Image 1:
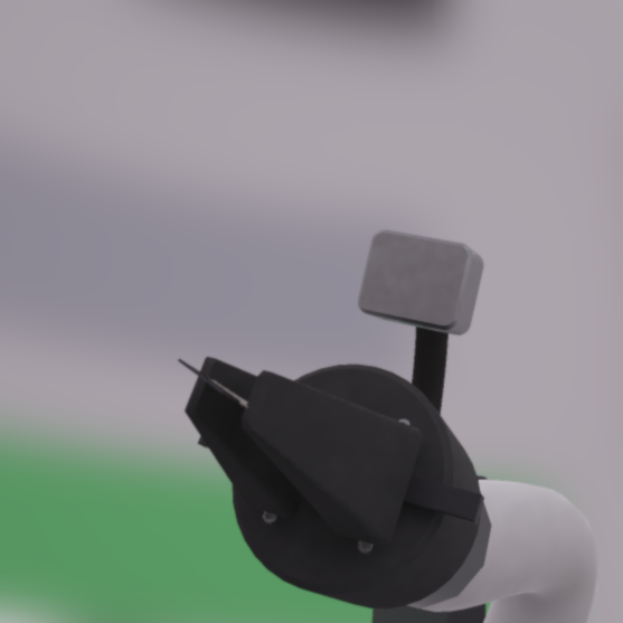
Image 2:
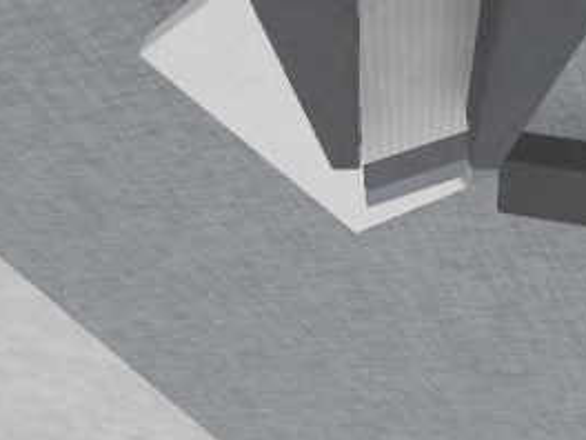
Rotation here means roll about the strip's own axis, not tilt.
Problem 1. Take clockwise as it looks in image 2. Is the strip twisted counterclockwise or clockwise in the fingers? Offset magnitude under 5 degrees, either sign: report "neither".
counterclockwise
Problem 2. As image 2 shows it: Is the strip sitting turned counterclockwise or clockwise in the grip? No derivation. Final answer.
counterclockwise
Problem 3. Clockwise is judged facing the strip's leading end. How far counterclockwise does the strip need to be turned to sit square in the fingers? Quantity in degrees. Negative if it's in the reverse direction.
19
